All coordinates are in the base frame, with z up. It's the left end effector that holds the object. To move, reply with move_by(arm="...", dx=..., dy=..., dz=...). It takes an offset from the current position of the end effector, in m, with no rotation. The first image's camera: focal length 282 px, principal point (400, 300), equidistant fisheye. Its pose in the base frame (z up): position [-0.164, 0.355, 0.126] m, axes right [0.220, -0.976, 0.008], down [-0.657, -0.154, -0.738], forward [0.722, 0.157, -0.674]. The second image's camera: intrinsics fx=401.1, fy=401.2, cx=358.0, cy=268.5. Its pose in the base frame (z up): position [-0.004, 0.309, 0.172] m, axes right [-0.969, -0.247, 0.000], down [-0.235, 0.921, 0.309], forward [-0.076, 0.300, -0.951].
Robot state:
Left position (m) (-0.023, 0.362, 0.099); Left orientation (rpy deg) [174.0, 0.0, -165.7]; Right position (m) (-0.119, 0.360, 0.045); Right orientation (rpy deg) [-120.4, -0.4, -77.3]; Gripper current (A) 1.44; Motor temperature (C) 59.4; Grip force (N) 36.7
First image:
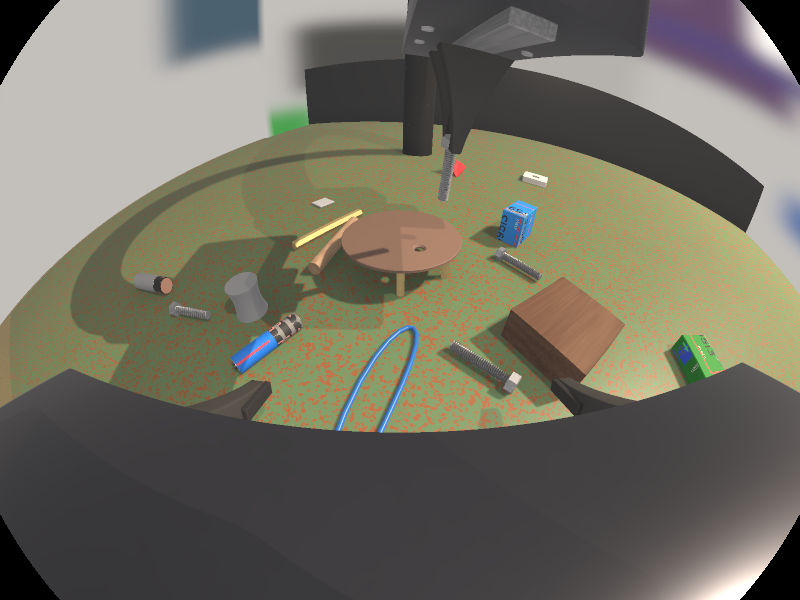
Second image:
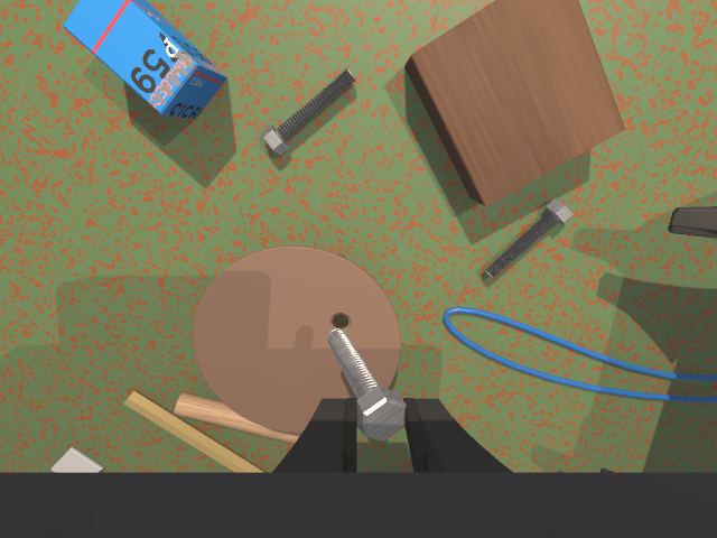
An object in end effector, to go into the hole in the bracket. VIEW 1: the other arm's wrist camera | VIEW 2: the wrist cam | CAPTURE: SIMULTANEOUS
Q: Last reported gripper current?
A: 1.44 A
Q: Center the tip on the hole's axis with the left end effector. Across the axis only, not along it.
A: move_by(arm="left", dx=-0.002, dy=0.012, dz=0.000)
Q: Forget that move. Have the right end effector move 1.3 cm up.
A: move_by(arm="right", dx=0.000, dy=0.000, dz=0.013)
